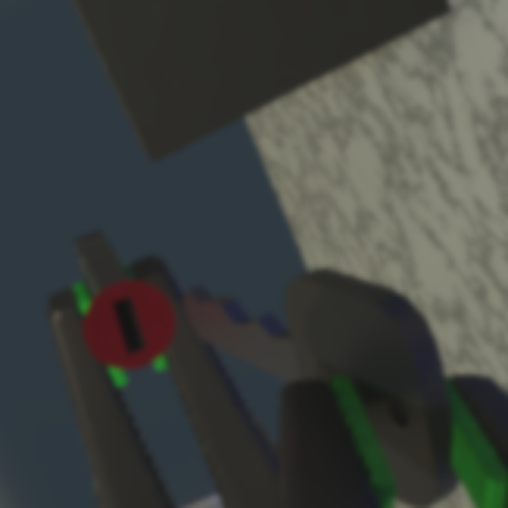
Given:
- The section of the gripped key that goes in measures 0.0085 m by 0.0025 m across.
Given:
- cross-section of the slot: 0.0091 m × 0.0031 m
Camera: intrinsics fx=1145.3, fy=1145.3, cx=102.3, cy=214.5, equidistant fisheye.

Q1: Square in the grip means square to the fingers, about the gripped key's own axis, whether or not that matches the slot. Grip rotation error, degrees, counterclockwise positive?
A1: +16°
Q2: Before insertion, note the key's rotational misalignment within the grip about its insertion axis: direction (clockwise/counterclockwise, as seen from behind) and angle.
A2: Counterclockwise, 16°
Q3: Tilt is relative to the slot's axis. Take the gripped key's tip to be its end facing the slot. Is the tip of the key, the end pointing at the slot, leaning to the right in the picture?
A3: No
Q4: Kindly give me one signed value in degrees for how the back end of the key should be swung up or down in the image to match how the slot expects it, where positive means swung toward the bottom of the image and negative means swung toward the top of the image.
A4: +4°
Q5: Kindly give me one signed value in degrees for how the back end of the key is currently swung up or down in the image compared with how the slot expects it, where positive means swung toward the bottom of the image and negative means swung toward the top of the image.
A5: -4°
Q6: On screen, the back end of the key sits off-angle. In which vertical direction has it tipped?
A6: Up
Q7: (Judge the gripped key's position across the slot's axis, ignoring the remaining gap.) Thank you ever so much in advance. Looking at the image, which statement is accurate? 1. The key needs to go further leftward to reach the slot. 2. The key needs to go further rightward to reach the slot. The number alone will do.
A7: 1
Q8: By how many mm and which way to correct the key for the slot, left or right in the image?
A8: 10 mm left
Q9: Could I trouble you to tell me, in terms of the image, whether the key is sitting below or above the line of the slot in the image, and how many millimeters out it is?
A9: Above, 3 mm
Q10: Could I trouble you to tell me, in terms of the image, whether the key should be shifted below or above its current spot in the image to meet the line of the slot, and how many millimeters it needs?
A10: Below, 3 mm
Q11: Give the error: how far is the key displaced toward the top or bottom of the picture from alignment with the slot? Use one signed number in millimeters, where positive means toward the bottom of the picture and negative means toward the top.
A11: -3 mm
